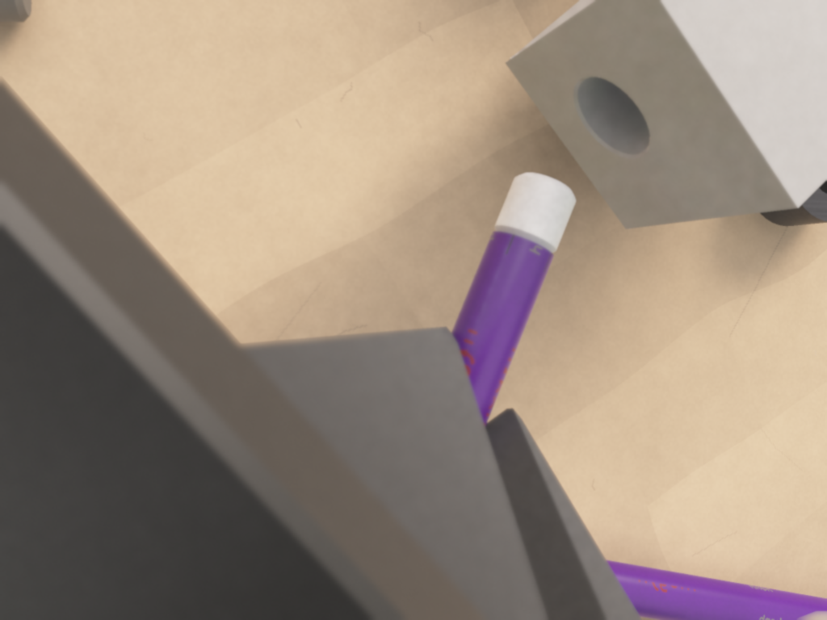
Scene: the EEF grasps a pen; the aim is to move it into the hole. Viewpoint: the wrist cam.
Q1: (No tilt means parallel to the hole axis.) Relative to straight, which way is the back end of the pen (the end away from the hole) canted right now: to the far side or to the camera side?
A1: Far side
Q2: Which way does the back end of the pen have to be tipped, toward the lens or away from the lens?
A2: Toward the lens
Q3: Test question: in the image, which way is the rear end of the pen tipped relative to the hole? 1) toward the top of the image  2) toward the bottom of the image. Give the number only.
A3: 2
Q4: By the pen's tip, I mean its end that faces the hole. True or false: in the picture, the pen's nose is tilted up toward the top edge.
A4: True
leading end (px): [547, 184]
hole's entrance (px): [610, 118]
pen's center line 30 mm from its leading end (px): [475, 362]
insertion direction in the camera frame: [0.73, -0.65, 0.19]
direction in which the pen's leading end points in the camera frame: [0.38, -0.92, 0.07]
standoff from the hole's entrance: 15.6 mm
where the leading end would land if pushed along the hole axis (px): [615, 123]
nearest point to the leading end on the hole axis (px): [542, 179]
